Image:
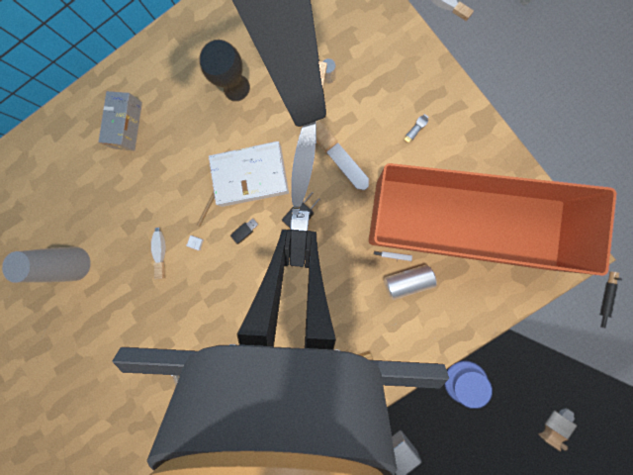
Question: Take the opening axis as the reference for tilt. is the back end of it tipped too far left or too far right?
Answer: right
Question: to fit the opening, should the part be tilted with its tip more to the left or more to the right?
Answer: right
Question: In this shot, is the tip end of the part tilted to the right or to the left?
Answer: It's tilted to the left.
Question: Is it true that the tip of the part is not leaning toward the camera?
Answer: No
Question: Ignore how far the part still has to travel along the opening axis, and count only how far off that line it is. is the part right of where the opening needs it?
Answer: no
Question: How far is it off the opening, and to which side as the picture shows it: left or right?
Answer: 3.0 mm to the left
